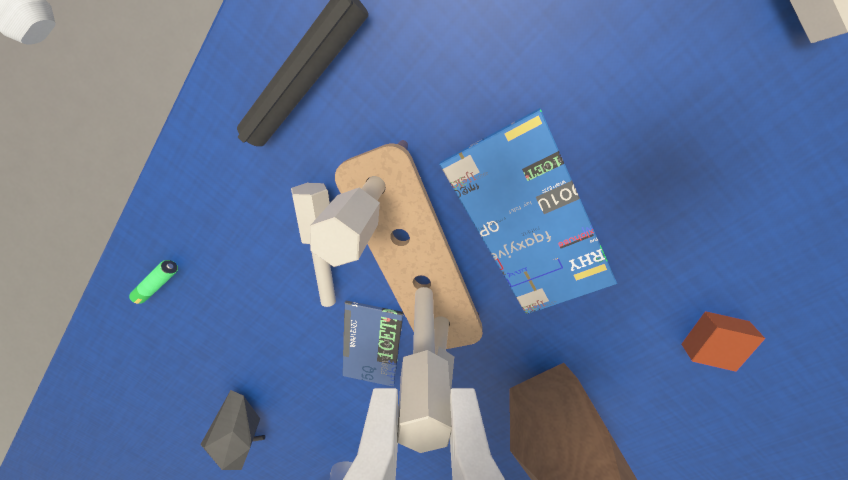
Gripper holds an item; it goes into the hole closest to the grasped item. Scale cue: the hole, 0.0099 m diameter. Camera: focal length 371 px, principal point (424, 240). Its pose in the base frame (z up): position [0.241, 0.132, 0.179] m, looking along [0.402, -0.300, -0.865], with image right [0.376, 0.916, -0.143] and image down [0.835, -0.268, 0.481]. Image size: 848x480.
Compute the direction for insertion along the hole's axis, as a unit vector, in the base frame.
[0.00, 0.00, -1.00]
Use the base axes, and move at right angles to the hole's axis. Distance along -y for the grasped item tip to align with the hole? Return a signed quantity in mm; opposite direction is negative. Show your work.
Move right ≈ -2.4 mm, along [0.55, 0.83, 0.00]
Move farther from the camera ≈ 2.9 mm, along [0.83, -0.55, 0.00]
y: -2.4 × 0.83 + 2.9 × -0.55 = -3.6 mm
=> 3.6
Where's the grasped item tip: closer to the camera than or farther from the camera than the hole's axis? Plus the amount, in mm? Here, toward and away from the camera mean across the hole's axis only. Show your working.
Tip at (424, 293), hole at (421, 282)
Gap along the axis ≈ 12.3 mm
Pushed straight in, it lands at (427, 279)
Its miss has a component of 4.4 px closer to the camera
Scale that way ≈ 1.53 px/mm
Offset = 4.4 / 1.53 = 2.9 mm
=> Closer, 2.9 mm
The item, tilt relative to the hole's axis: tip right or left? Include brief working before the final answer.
Tip at (424, 293)
50 mm back along its center line: (424, 375)
If it were straight, that would be at (405, 373)
The difference has a component of 18.7 px right
At about 2.62 px/mm, that's 18.7 / 2.62 = 7.1 mm
Its tail end leans asin(7.1 / 50) = 8° that way, so its tip points left
=> Left
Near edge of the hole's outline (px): (423, 275)
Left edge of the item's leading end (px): (416, 292)
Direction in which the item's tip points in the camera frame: [0.00, -0.50, 0.87]
